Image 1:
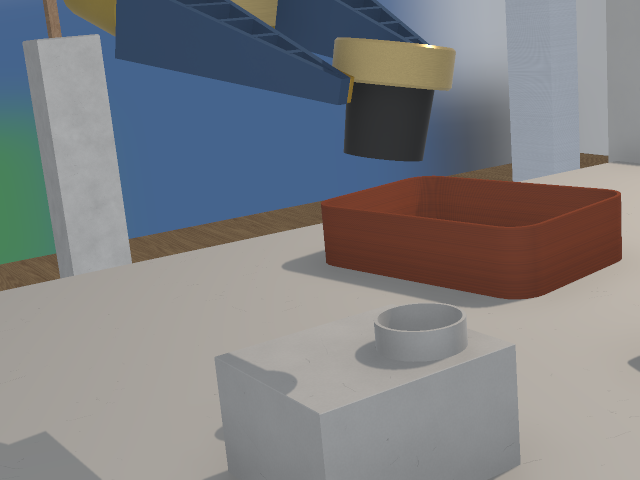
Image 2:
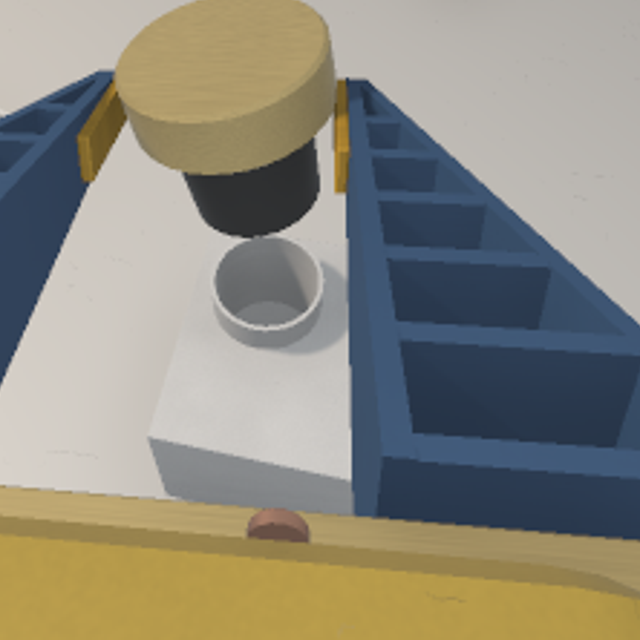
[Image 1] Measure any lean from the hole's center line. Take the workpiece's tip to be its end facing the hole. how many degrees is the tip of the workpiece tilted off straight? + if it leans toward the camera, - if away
+3°
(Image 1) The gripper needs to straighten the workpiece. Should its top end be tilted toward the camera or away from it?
toward
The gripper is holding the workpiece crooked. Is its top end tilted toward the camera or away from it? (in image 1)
away
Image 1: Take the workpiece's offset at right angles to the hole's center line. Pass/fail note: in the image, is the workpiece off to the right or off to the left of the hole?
Off to the left
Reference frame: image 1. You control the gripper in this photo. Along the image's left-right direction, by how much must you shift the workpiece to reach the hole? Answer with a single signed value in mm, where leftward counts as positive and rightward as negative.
-9.7 mm
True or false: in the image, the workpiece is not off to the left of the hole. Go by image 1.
False
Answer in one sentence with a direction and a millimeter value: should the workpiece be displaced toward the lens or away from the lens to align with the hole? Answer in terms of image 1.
It should be displaced 10.0 mm toward the lens.
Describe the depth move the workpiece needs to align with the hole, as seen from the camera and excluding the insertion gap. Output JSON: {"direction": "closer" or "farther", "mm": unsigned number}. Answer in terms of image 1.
{"direction": "closer", "mm": 10.0}
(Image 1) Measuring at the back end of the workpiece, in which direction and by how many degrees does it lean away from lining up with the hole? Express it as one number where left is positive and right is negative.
-10°
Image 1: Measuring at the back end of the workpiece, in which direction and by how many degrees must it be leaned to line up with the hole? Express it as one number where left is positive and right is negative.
+10°
